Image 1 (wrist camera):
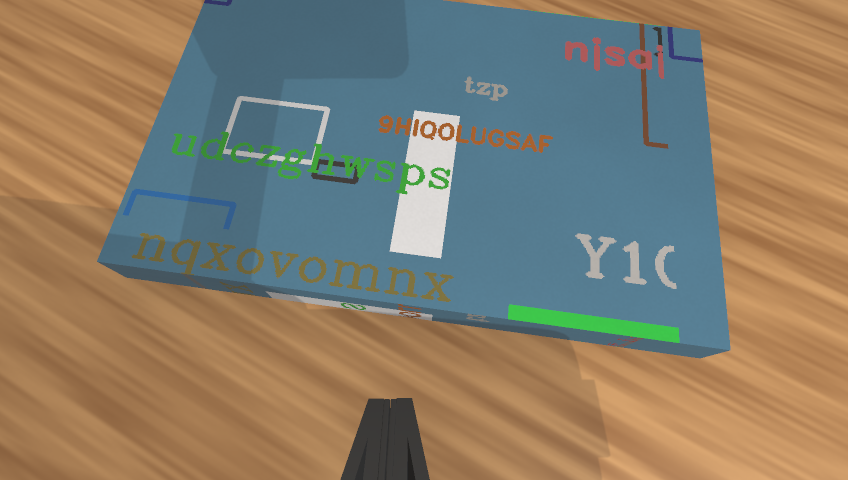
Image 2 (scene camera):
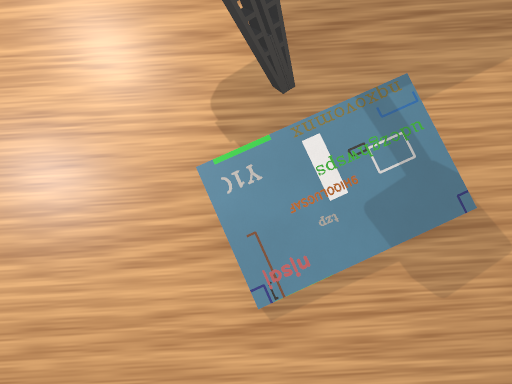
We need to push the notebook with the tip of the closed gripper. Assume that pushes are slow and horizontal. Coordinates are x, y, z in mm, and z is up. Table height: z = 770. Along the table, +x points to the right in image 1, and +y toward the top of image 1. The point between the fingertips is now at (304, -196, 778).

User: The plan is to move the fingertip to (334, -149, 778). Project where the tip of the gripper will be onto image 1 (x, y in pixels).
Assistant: (512, 235)

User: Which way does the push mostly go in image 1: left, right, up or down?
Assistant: up

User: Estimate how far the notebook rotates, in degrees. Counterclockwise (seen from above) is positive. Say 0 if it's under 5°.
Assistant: 17
